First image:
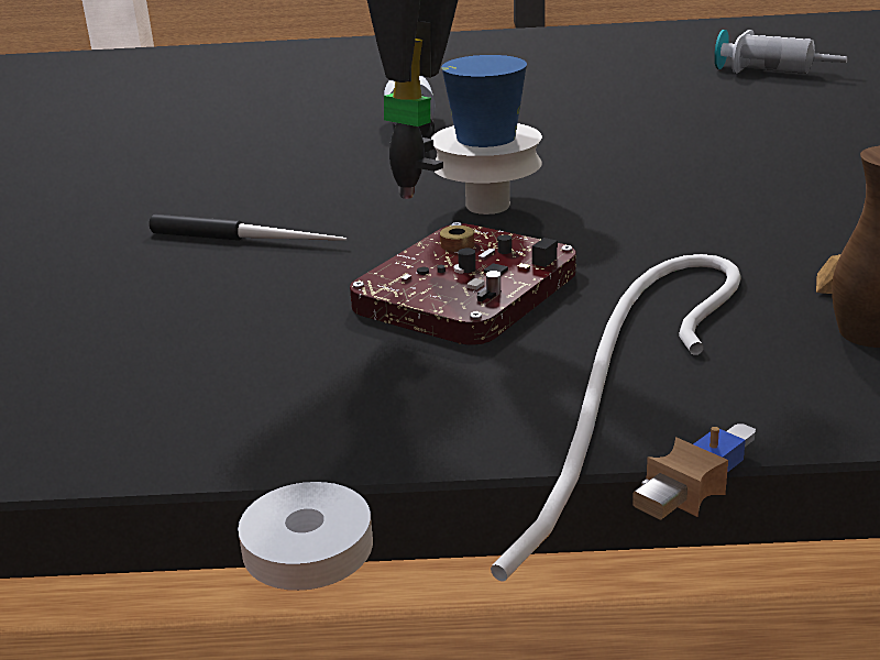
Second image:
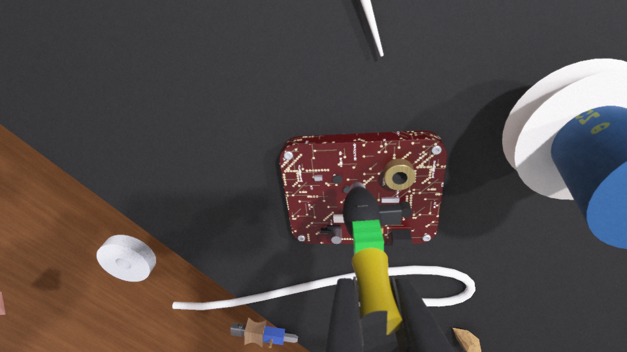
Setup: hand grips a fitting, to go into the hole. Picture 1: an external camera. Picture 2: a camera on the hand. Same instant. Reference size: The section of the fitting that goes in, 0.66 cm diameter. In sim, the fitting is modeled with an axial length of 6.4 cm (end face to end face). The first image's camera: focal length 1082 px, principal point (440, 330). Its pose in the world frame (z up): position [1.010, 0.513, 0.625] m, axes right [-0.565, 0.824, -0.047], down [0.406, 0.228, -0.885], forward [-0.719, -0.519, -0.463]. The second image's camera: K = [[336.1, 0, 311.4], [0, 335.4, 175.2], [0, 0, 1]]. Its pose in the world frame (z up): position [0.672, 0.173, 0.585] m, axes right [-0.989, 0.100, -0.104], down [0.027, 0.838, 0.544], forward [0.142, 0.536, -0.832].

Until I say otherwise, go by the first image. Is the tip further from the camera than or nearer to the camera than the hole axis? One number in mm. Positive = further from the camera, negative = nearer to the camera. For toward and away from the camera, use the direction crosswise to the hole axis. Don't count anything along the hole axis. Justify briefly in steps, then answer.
The first image: tip at (406, 197), hole at (456, 231)
The second image: tip at (356, 186), hole at (399, 178)
Let g be the gap along the axis, d the offset away from the first image's camera, and s the offset to the right in the first image
s ≈ -20.5 mm
In the first image it looks 15.1 mm out along the axis: 0.92 g + 0.38 d + 0.01 s = 15.1
In the second image it looks -18.0 mm across the axis (right is positive): 0.91 d + 0.41 s = -18.0
Solving: g = 21.0 mm, d = -10.5 mm
So: -10.5

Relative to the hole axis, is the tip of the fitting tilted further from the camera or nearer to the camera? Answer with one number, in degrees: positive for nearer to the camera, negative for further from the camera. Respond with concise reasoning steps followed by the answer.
Tip at (406, 197)
30 mm back along its center line: (407, 125)
If it were straight, that would be at (402, 127)
The difference has a component of 1.4 px further from the camera
At about 0.73 px/mm, that's 1.4 / 0.73 = 1.9 mm
Its rear end leans asin(1.9 / 30) = 4° that way, so its tip points nearer to the camera
So: 4

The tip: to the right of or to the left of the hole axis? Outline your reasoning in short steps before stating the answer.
Tip at (406, 197), hole at (456, 231)
Gap along the axis ≈ 20.9 mm
Pushed straight in, it lands at (409, 243)
Its miss has a component of 47.8 px to the left
Scale that way ≈ 2.33 px/mm
Offset = 47.8 / 2.33 = 20.5 mm
So: Left

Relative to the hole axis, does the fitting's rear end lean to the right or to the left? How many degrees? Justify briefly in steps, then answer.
Tip at (406, 197)
30 mm back along its center line: (407, 125)
If it were straight, that would be at (402, 127)
The difference has a component of 5.1 px to the right
At about 2.48 px/mm, that's 5.1 / 2.48 = 2.1 mm
Its rear end leans asin(2.1 / 30) = 4° that way, so its tip points to the left
So: 4° right
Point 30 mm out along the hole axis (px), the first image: (454, 165)
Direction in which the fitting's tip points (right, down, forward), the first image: [-0.02, 0.91, 0.41]
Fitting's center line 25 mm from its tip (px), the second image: (363, 225)
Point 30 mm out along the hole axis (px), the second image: (408, 218)
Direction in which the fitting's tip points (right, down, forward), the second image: [0.01, -0.56, 0.83]
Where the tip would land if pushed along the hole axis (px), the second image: (356, 161)

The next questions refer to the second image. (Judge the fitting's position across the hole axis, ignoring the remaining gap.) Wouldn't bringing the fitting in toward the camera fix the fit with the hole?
No

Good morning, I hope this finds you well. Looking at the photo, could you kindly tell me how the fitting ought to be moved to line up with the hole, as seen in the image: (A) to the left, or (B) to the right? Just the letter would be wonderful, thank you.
B

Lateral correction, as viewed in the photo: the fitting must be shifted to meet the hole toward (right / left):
Right
